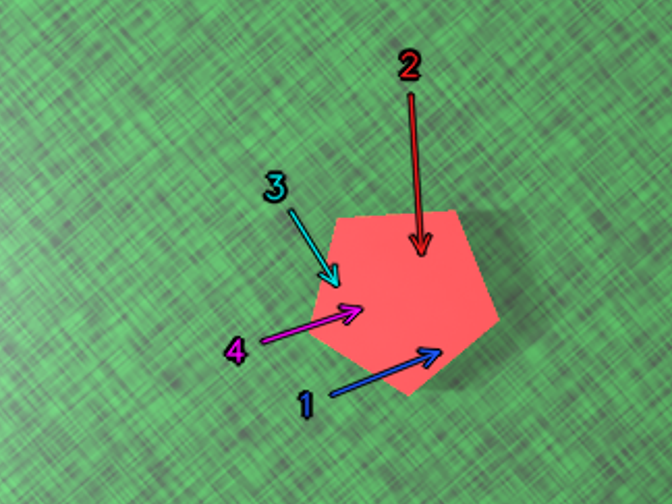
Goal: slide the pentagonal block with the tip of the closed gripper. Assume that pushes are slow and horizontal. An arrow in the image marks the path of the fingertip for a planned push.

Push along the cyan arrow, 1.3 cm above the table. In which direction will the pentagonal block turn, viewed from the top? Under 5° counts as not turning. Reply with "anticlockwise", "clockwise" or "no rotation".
anticlockwise
